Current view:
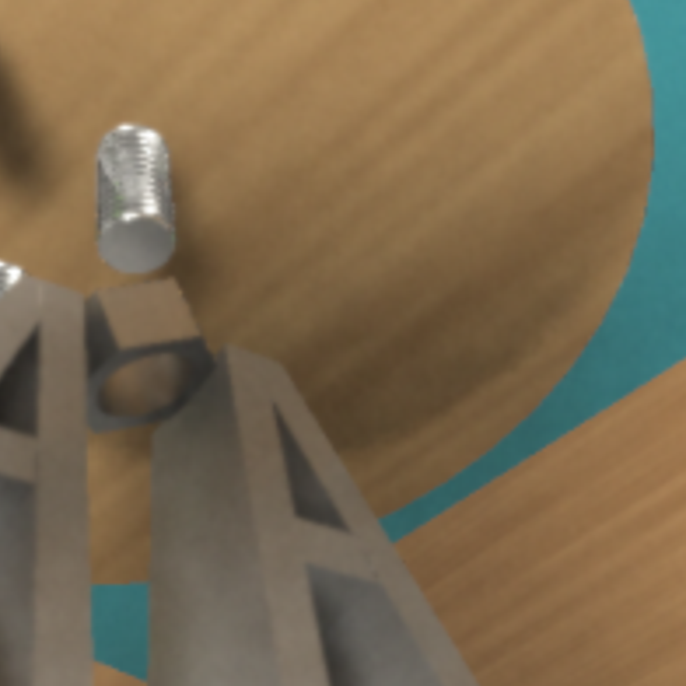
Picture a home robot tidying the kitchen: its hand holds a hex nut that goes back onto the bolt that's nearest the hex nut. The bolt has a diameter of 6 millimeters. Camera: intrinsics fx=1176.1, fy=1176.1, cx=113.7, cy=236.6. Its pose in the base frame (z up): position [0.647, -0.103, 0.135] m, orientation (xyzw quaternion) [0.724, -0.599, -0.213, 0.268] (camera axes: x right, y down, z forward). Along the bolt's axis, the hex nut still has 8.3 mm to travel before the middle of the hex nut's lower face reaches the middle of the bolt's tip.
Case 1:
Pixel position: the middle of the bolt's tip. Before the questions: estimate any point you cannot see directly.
(136, 245)
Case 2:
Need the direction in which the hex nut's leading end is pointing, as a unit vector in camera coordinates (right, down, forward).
[-0.32, -0.73, 0.61]
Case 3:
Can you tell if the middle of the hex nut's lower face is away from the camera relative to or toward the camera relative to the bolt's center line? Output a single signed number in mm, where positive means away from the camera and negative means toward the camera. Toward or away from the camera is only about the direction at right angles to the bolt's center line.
+0.2
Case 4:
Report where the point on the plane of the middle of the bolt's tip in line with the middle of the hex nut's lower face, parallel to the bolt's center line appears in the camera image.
(119, 248)
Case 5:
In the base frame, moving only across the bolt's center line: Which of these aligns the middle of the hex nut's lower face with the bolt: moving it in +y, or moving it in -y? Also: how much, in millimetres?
1.2 mm -y
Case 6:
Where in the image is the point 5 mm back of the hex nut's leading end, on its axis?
(145, 385)
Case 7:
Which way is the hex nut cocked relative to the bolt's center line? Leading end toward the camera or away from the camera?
toward
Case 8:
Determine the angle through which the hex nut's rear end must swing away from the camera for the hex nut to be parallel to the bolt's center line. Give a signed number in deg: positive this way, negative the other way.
-11
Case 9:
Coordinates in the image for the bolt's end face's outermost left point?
(96, 247)
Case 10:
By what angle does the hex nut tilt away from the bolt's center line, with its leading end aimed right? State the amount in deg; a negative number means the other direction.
-17
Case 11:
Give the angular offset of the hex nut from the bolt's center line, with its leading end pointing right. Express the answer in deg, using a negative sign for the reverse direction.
-17
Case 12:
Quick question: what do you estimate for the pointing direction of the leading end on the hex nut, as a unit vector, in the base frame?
[0.11, 0.33, -0.94]
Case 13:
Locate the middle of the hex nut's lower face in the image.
(121, 326)
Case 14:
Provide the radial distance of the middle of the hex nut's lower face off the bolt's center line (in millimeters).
1.3
